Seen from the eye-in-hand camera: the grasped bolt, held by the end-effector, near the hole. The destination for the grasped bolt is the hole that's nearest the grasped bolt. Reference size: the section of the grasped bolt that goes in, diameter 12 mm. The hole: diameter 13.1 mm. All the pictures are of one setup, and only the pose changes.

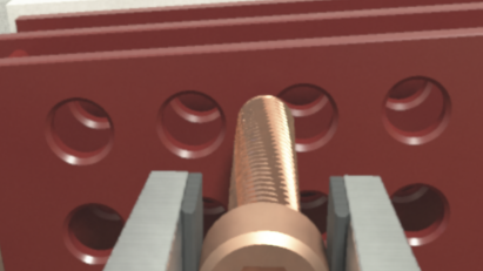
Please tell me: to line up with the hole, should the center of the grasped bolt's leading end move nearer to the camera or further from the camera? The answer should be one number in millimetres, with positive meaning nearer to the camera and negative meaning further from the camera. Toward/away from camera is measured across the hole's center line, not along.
-2

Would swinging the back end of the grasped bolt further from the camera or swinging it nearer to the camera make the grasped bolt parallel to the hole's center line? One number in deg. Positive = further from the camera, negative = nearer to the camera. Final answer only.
0
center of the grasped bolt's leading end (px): x=265, y=121
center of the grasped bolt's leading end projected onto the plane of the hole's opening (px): x=265, y=111

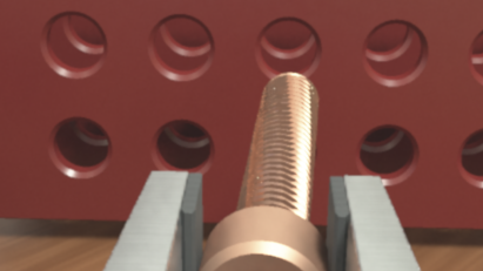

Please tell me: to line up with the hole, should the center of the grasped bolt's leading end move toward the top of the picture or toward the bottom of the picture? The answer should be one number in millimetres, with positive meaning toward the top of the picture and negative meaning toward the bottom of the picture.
4

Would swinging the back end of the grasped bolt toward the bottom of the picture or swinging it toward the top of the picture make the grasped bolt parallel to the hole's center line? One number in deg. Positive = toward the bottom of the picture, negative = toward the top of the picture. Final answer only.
-6
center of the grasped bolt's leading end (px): x=290, y=99
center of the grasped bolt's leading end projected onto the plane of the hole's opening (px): x=288, y=70

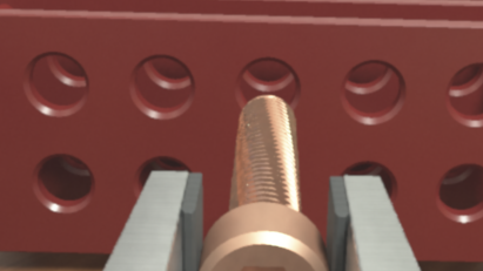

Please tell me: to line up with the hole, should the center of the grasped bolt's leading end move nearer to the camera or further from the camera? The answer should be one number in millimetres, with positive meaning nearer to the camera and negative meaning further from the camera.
0

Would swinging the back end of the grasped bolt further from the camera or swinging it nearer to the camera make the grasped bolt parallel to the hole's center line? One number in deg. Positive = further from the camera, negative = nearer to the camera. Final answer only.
0
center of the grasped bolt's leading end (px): x=267, y=121
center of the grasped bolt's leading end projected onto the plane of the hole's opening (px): x=267, y=89
